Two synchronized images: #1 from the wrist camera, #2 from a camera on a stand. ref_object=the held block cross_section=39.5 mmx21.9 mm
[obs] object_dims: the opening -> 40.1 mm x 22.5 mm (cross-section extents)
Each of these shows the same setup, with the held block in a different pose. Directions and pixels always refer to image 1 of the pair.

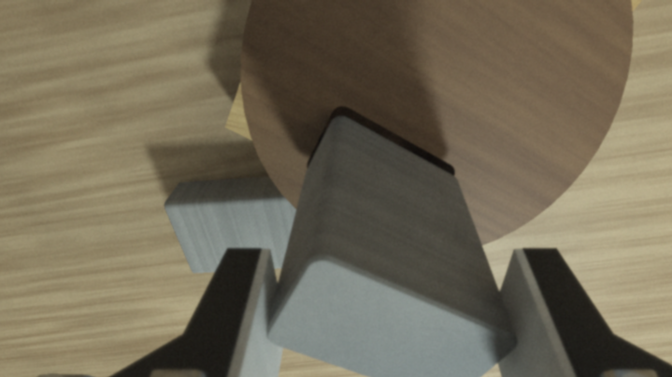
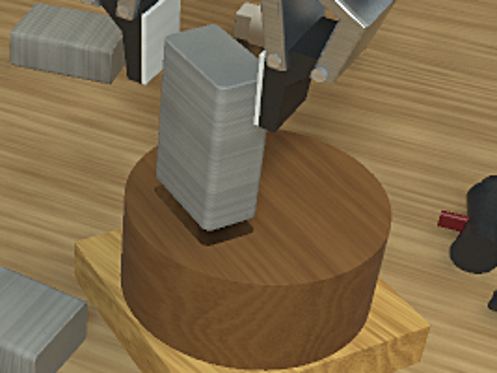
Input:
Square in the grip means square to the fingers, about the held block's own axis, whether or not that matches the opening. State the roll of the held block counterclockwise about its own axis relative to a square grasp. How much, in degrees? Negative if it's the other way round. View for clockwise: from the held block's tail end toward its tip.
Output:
-29

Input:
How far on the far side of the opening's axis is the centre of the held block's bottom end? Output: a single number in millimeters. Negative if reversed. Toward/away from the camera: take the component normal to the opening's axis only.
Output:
0.0

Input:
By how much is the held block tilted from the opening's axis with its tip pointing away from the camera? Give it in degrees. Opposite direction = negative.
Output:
0

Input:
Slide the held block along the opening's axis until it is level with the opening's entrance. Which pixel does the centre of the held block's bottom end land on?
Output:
(381, 169)

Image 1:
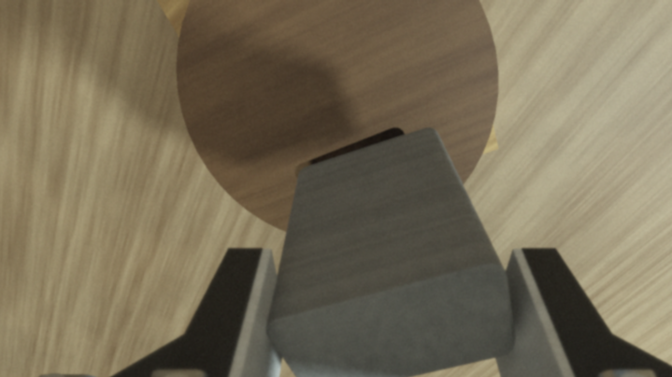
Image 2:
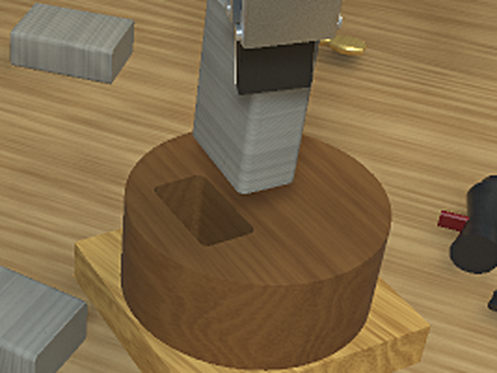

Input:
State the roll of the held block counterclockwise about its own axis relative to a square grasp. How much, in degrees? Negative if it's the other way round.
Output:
18

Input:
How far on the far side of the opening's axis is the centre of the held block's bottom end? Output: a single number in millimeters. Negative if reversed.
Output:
-10.7

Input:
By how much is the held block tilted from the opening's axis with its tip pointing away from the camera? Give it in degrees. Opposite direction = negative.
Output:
0

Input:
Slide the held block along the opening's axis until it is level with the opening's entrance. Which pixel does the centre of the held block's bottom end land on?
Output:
(373, 145)

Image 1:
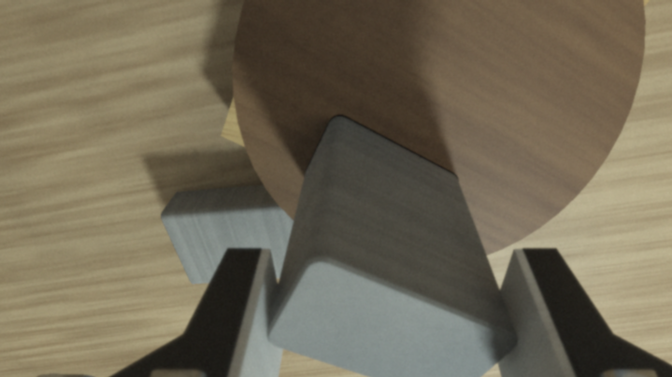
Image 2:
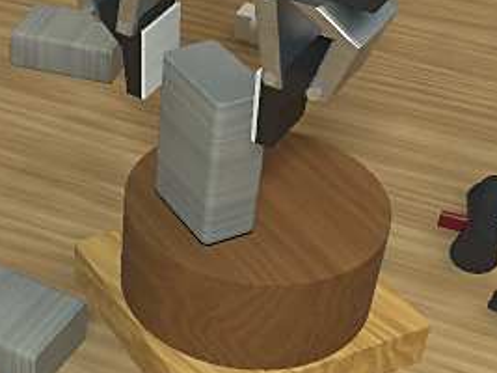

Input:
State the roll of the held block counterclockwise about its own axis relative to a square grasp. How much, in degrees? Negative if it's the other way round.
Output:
-28

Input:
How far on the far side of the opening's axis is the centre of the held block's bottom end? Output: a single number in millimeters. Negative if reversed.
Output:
-0.1

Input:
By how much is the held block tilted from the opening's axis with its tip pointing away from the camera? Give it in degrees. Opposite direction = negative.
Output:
0

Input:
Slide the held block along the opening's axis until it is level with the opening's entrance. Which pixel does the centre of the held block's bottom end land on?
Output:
(381, 179)

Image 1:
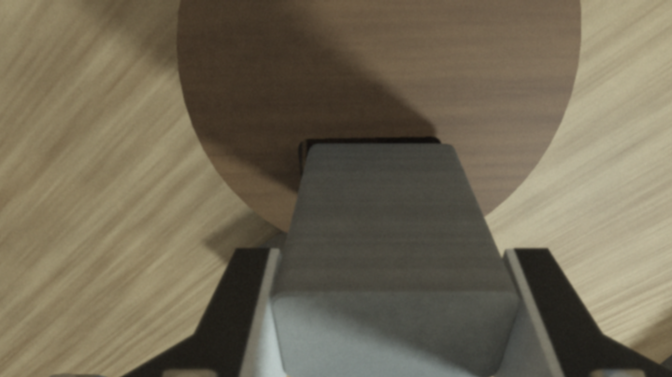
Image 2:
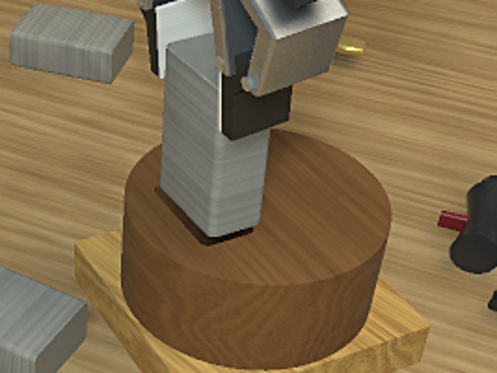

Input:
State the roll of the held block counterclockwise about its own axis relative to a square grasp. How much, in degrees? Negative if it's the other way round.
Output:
0

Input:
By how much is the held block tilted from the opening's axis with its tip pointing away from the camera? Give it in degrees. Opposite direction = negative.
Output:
0

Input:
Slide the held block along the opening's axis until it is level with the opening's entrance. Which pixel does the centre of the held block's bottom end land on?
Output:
(380, 173)

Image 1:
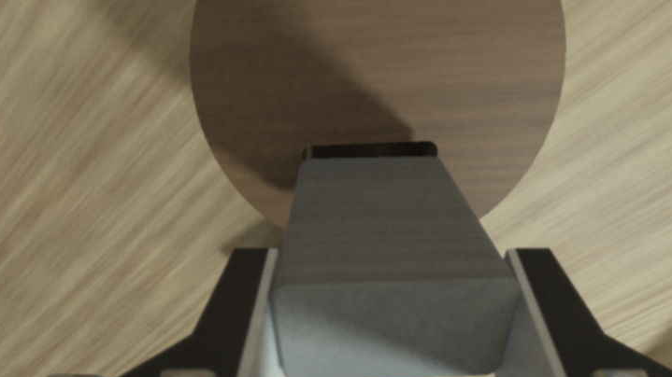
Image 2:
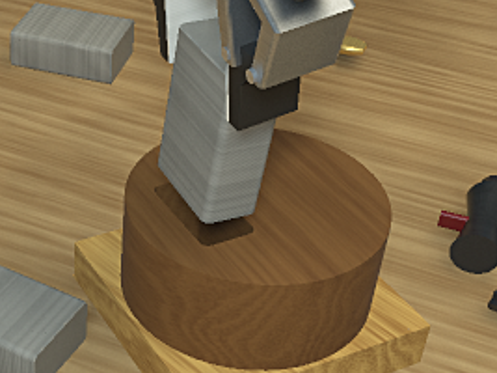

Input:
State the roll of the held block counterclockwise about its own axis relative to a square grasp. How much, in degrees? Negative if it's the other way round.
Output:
0

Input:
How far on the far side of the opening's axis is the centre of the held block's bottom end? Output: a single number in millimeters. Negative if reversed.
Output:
0.1

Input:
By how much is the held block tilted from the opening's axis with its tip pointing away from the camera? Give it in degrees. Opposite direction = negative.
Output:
3

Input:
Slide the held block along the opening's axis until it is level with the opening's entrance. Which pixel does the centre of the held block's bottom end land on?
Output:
(370, 179)

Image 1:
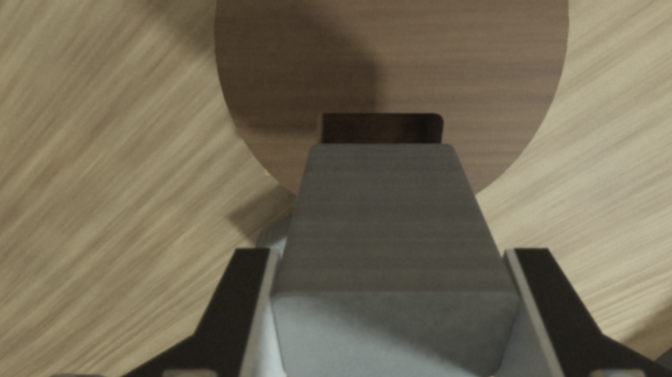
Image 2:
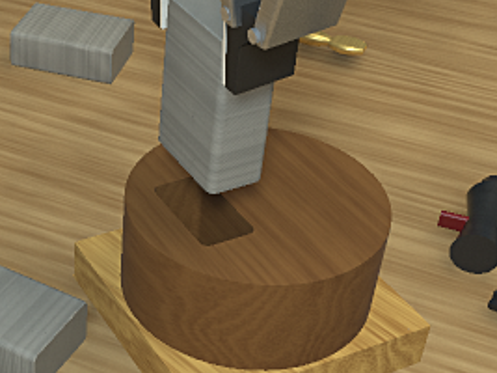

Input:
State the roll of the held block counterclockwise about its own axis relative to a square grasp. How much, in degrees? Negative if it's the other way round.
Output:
0

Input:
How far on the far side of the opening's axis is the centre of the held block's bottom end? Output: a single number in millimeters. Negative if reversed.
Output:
0.0

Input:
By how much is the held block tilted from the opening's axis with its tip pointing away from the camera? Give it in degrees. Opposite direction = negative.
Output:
0

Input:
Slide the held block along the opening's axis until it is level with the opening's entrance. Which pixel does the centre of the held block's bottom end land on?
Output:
(379, 148)
